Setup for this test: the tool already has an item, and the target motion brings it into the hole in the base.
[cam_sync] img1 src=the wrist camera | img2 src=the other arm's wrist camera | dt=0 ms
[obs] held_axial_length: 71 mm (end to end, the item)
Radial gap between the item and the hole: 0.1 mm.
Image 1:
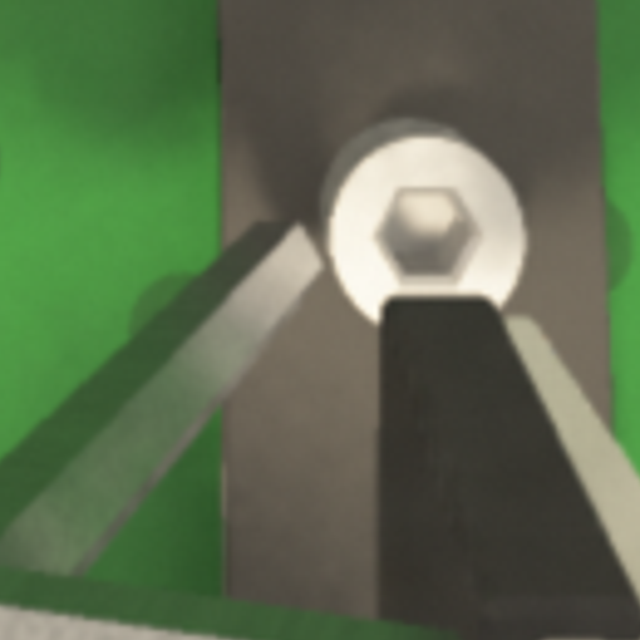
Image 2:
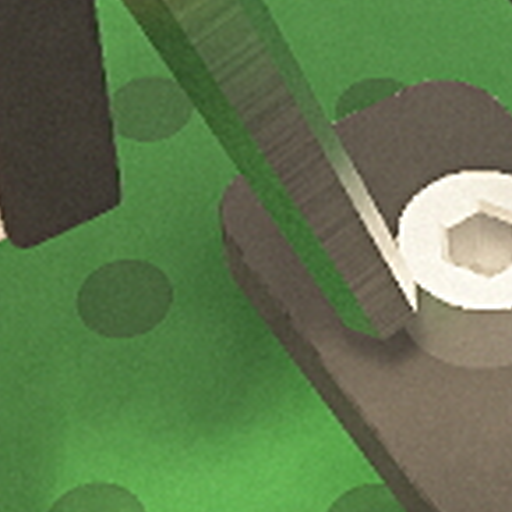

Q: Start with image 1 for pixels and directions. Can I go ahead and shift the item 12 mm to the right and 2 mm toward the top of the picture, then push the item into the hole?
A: Not yet. Swing the item's tail end 18° to the right, pivoting on its leading end. Then make that move, and slide it straight in.
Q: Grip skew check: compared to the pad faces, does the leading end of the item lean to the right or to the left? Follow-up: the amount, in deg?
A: right, 18°
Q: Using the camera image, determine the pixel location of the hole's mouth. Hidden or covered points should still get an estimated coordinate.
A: (427,236)
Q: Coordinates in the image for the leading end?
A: (279,260)
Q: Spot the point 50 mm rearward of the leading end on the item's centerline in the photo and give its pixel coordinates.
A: (58,500)
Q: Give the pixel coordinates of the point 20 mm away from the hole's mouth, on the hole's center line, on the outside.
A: (473,302)
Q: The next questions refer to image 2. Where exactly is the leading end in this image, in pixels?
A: (381,304)
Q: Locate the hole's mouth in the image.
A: (483,238)
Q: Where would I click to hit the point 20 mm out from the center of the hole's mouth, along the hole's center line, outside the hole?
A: (497,82)
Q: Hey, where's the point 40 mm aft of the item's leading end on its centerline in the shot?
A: (225,49)
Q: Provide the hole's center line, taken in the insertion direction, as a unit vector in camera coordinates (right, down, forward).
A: [0.00, 0.59, 0.81]
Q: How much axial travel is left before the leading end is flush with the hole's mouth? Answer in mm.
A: 1 mm
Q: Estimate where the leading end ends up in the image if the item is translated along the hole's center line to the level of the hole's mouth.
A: (381,311)
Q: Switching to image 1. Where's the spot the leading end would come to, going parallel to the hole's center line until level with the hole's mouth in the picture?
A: (278,257)
